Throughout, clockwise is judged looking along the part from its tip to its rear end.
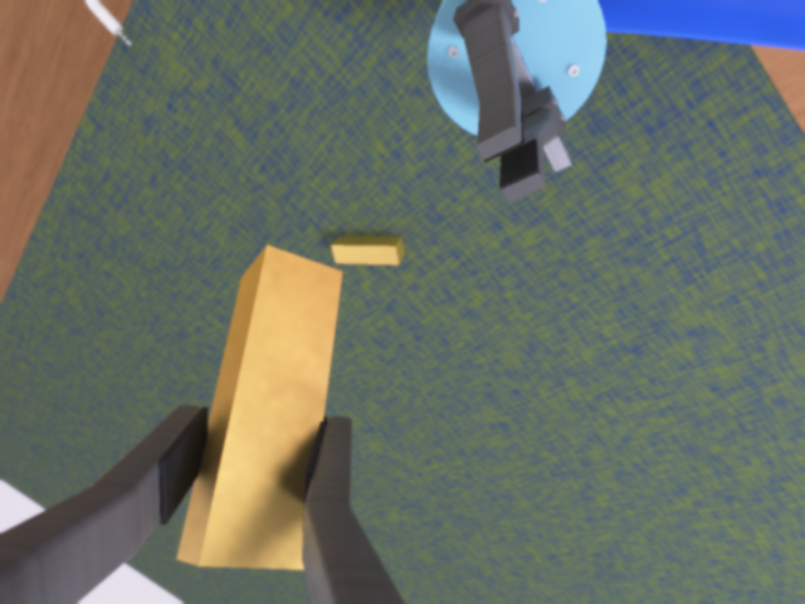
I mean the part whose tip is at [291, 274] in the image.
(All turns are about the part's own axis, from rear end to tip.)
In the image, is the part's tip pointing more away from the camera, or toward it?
away
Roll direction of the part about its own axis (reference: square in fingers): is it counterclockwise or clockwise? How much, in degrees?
counterclockwise, 28.7 deg
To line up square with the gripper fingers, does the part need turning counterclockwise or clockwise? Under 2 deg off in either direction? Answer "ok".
clockwise
